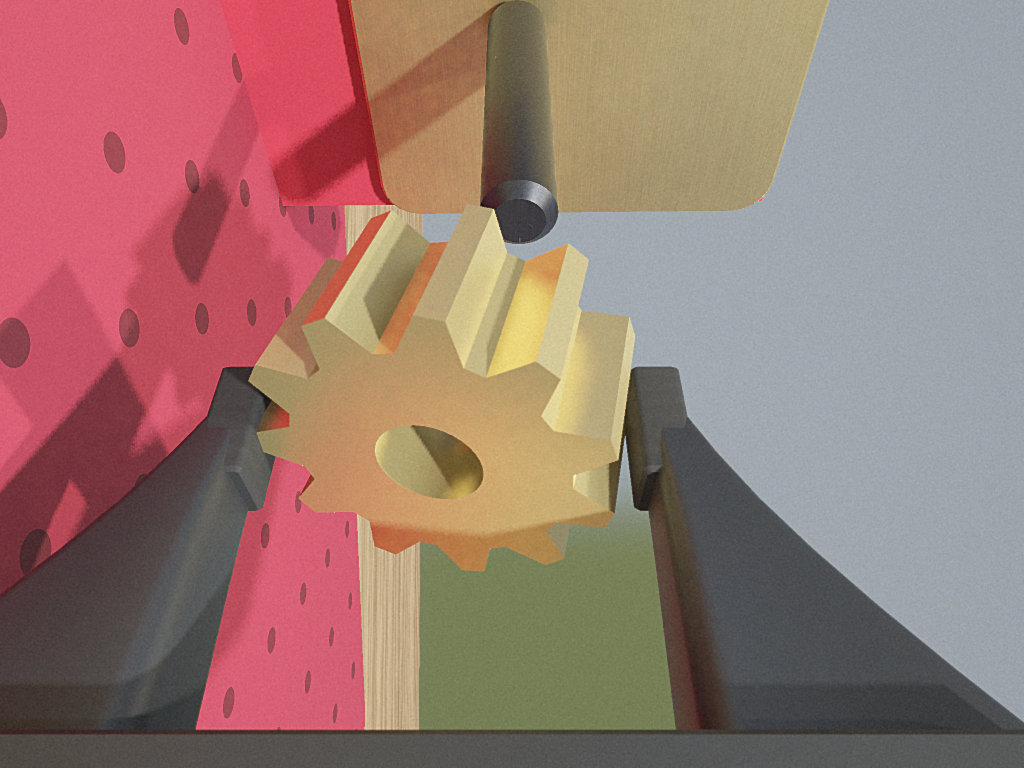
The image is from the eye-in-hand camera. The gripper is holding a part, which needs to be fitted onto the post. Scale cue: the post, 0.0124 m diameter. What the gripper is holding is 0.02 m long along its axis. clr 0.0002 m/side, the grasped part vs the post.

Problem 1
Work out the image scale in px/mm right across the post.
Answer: 6.4
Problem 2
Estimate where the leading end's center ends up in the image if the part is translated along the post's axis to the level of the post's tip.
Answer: (478, 221)
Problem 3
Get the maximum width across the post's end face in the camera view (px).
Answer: 54 px
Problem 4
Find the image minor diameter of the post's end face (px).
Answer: 43 px
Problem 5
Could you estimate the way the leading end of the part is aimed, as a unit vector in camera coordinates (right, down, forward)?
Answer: [0.21, -0.69, 0.70]
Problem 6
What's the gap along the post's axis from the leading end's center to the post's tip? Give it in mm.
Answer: 26.7 mm
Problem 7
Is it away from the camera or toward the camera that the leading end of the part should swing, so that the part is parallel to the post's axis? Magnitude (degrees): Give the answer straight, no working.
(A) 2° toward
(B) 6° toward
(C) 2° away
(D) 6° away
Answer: B
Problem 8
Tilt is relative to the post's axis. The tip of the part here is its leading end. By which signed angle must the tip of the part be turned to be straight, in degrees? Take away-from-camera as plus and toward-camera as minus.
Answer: -6°
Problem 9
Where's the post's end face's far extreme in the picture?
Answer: (518, 242)
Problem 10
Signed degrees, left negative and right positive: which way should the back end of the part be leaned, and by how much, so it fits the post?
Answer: +12°
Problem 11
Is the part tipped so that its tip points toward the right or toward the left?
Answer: Its tip points toward the right.
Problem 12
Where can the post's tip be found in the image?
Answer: (518, 221)
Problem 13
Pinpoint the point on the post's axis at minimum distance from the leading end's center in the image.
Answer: (520, 349)
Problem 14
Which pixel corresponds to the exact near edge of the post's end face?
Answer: (519, 199)
